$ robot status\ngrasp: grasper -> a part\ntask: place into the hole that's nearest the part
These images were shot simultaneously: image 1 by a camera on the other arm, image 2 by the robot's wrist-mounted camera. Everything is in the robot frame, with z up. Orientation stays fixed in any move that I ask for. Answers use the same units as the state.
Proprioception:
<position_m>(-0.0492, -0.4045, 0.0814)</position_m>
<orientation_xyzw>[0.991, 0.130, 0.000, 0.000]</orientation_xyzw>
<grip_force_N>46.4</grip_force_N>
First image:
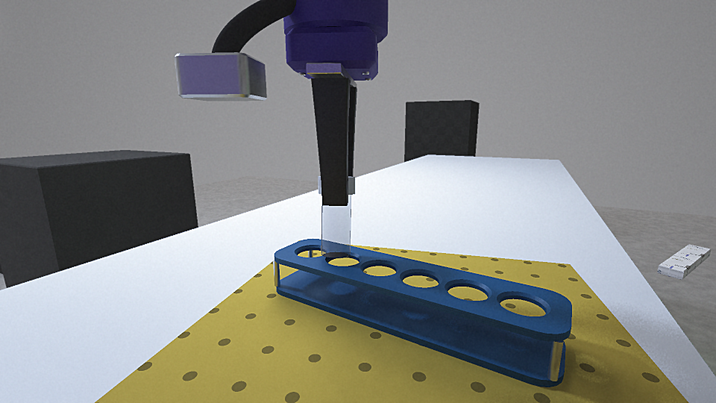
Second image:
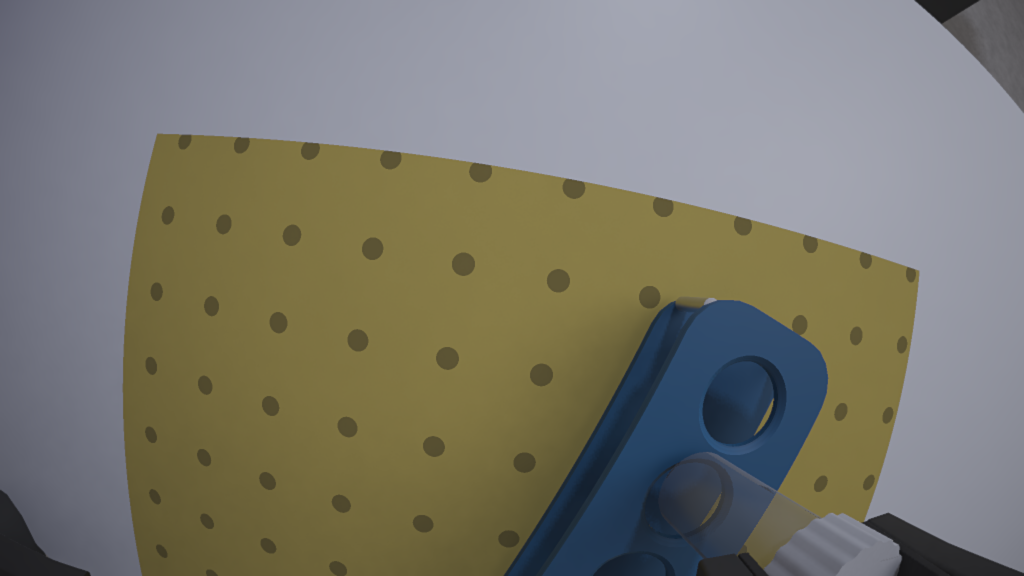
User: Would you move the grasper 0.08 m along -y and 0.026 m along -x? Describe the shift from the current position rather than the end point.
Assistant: (-0.0260, -0.0800, 0.0000)
